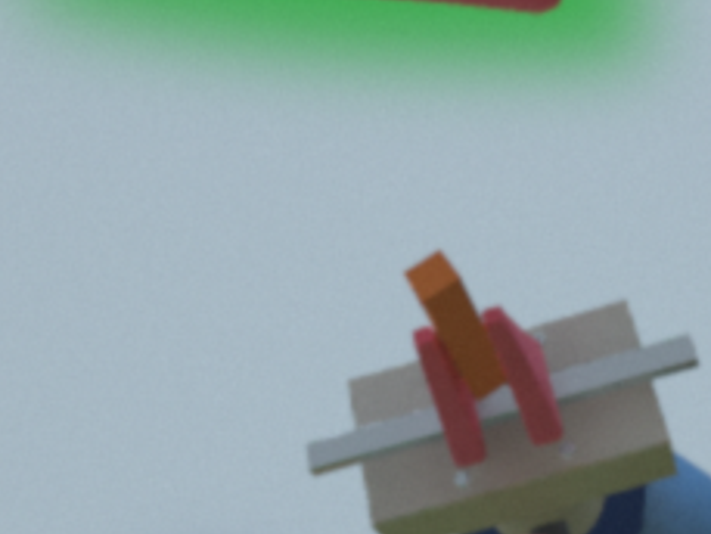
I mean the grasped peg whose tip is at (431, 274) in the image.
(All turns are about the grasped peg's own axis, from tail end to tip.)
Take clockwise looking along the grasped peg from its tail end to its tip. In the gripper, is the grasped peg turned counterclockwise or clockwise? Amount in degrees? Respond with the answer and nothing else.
clockwise, 19.6 degrees

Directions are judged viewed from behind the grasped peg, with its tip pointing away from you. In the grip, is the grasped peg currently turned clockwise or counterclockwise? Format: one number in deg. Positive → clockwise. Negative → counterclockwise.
19.6

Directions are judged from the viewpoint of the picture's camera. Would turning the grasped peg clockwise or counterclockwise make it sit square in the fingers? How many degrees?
clockwise, 19.6 degrees

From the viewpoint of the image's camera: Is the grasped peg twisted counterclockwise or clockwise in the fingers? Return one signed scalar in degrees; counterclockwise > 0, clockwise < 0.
19.6
